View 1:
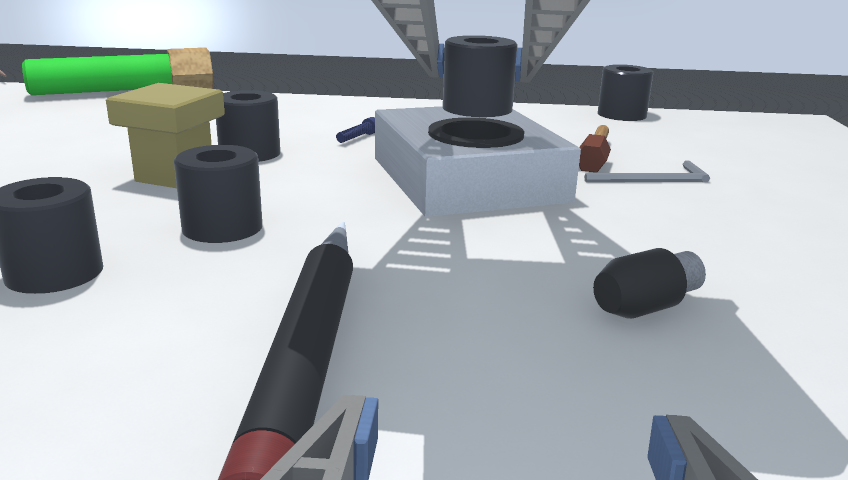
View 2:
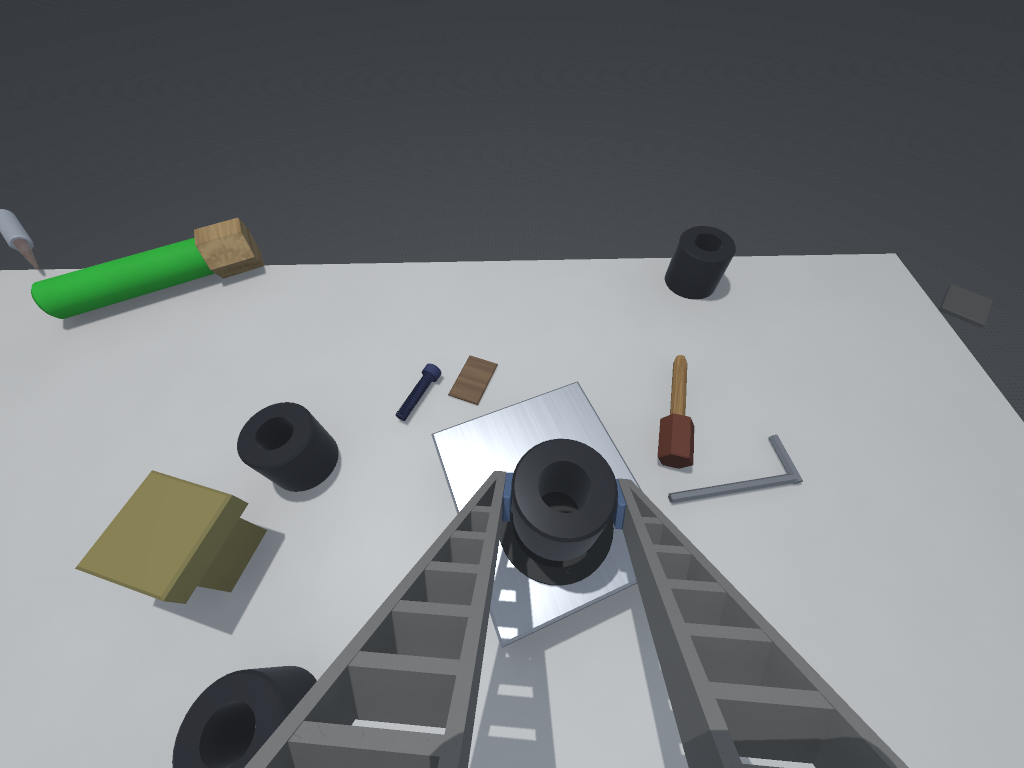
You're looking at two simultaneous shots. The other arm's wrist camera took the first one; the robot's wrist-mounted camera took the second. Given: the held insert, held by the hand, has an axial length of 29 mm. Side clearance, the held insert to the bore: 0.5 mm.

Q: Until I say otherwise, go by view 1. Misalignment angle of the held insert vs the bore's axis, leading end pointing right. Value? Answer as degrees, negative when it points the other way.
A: 0
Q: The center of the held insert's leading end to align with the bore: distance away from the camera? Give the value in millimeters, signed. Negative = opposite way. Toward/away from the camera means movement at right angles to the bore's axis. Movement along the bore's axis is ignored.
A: -0.1
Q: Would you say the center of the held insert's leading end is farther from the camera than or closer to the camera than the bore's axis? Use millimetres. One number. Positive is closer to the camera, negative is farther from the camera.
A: -0.1
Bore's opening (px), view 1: (476, 129)
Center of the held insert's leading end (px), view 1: (477, 108)
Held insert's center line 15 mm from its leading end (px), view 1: (479, 74)
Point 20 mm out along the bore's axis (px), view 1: (478, 85)
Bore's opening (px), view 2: (555, 520)
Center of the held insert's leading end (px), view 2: (556, 513)
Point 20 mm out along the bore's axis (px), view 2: (559, 505)
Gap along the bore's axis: 9.6 mm
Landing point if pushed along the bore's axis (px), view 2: (555, 520)
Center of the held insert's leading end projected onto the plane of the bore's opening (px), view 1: (476, 129)
